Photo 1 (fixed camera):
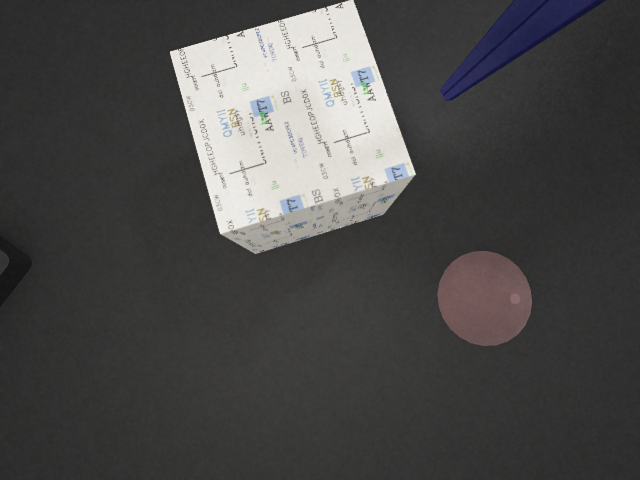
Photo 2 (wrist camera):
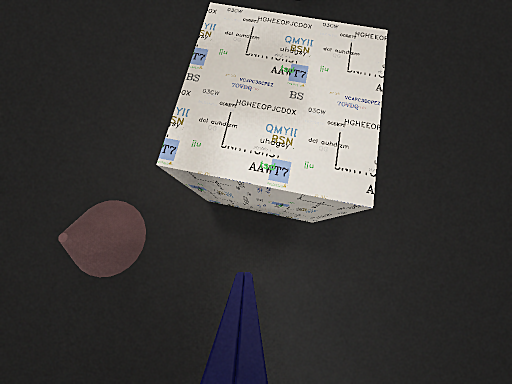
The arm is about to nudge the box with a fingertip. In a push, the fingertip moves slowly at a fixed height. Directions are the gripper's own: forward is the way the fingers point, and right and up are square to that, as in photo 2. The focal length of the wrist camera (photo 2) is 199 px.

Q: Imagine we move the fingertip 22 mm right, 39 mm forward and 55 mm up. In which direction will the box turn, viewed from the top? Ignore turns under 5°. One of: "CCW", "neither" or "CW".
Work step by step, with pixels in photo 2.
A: The push goes from (244, 275) to (283, 159).
In photo 2, it goes mostly up.
The center of mass is at (273, 138). Projected to the push's height, it's at (274, 129).
The push's line passes right of the center of mass.
Pushing up, right of the center of mass, turns it counterclockwise.
Answer: CCW

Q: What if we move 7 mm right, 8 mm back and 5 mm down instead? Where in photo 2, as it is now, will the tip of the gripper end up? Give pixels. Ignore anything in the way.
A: (256, 294)

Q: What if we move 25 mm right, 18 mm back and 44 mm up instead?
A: (305, 221)

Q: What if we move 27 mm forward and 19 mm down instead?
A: (247, 266)

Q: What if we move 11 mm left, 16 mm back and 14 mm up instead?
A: (216, 278)

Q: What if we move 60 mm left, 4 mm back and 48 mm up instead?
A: (106, 195)

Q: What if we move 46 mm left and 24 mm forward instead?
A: (176, 246)

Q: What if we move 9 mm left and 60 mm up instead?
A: (221, 168)

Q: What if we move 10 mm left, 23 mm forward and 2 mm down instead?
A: (232, 250)
